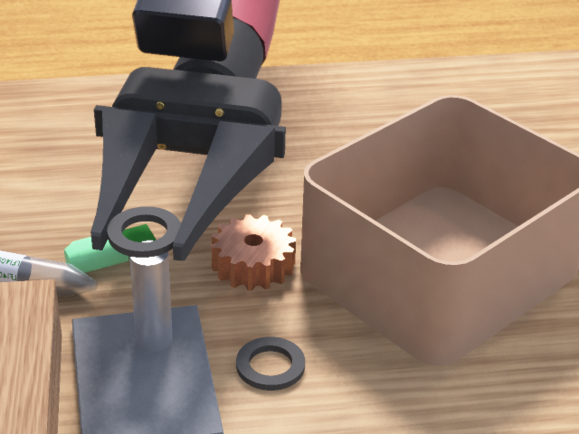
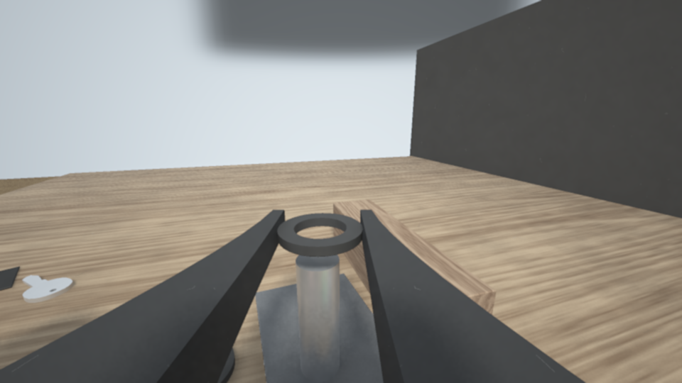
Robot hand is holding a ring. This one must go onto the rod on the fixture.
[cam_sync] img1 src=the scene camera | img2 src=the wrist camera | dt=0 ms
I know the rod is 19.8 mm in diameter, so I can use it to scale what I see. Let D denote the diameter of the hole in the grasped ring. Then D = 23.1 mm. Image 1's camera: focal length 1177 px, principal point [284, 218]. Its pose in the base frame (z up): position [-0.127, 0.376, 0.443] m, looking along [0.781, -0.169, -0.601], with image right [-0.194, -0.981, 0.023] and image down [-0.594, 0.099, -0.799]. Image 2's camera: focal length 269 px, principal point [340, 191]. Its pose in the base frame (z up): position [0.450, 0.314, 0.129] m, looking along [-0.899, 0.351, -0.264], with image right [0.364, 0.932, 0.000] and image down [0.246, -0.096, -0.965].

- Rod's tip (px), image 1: [149, 252]
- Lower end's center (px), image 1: [144, 235]
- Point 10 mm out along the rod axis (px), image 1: [148, 237]
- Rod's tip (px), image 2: [317, 259]
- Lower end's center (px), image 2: [320, 236]
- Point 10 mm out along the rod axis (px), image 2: [317, 239]
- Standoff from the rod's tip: 11.2 mm
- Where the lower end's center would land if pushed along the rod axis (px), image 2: [321, 259]
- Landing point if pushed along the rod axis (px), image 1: [145, 252]

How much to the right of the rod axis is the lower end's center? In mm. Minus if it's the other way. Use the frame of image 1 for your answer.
-1.6

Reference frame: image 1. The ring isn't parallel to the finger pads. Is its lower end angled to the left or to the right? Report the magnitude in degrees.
Unclear from this view: probably between 14 deg left and 14 deg right. I'd look again from closer, or from another side.

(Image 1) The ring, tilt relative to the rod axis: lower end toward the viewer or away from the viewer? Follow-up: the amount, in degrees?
0 deg

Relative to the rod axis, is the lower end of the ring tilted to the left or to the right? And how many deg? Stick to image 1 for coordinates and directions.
0 deg
